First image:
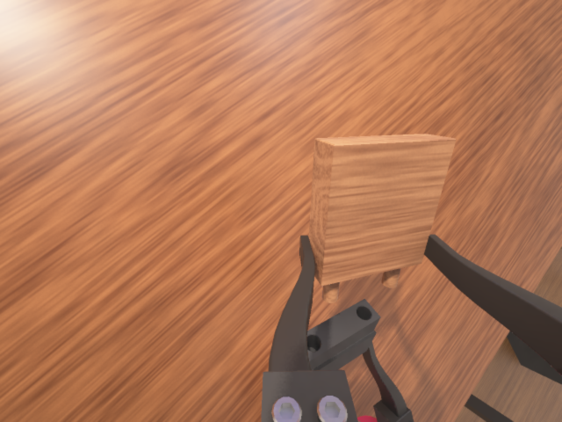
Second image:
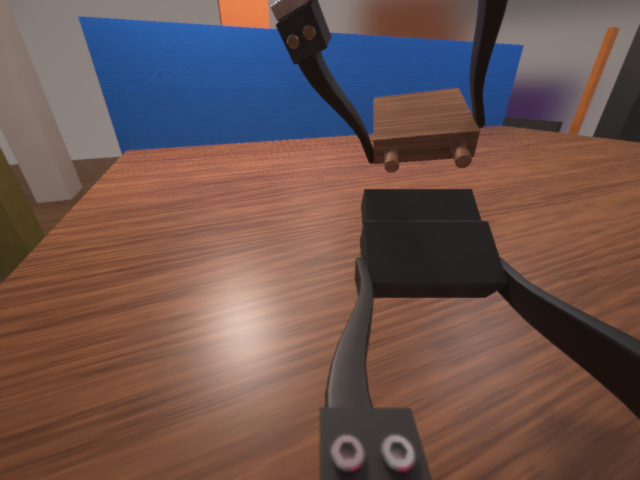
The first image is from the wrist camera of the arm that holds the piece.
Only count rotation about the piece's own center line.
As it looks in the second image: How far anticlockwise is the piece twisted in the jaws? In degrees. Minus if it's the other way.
-16

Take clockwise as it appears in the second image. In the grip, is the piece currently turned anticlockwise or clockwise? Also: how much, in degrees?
16° clockwise

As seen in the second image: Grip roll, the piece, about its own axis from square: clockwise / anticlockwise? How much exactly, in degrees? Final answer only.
16° clockwise

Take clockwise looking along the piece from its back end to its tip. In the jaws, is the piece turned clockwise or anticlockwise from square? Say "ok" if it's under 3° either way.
anticlockwise
